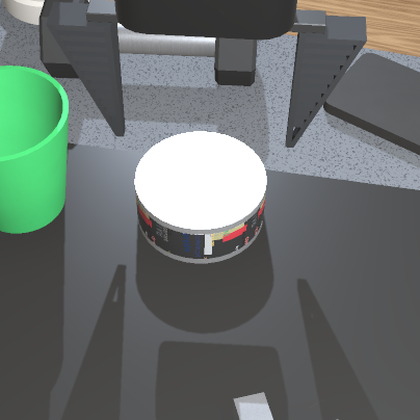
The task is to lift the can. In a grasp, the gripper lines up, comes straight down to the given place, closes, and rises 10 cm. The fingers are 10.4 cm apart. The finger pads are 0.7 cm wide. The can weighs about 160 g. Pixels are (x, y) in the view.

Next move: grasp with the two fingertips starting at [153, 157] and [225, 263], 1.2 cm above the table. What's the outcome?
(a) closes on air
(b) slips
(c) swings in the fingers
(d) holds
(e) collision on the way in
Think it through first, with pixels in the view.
Way in: clear.
The fingers overlap it by 2.3 cm from their tips.
Width at the pads: 8.3 cm
Once gripped, the pads press on it about 5° from head-on.
Weight: about 160 g
Center of mass: [200, 196], 1.0 cm horizontally from the middle of where it's gripped
The pads can hold that.
Answer: d
